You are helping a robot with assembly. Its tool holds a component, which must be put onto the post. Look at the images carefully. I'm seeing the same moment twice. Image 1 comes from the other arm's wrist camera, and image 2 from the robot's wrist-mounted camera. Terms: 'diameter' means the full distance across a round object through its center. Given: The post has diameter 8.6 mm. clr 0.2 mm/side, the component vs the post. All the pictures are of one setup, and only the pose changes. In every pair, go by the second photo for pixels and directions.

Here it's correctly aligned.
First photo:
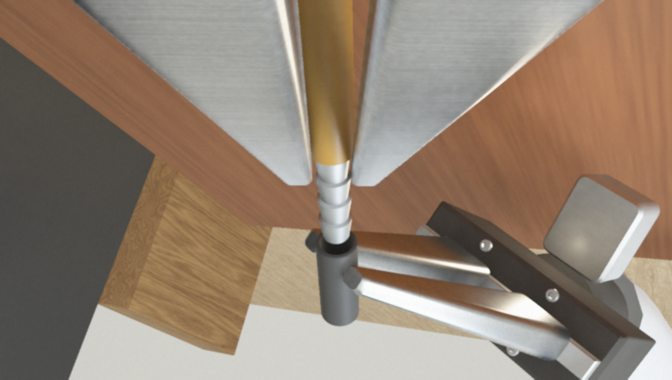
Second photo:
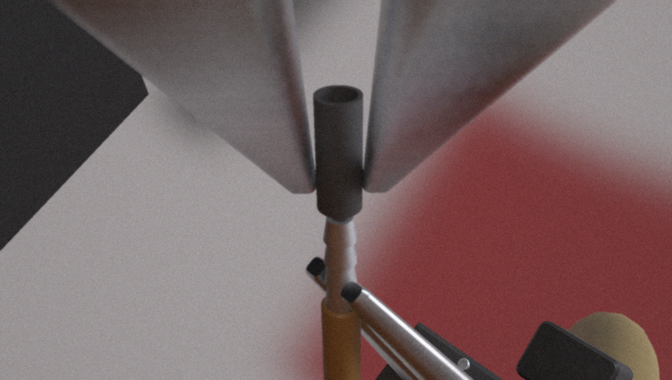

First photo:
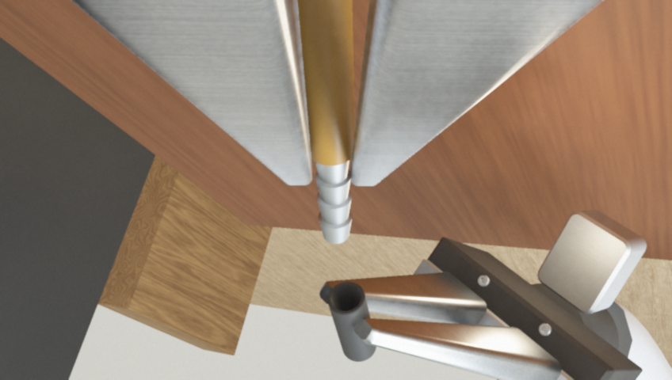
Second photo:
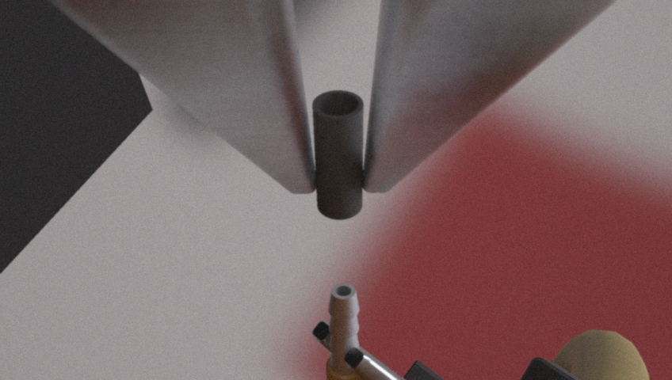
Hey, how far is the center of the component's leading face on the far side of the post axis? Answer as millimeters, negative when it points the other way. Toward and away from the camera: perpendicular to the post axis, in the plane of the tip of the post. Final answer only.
-3.0
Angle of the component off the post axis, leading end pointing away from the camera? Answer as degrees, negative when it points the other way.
9
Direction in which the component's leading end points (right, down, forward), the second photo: [0.02, 0.77, 0.64]
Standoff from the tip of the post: 29.9 mm
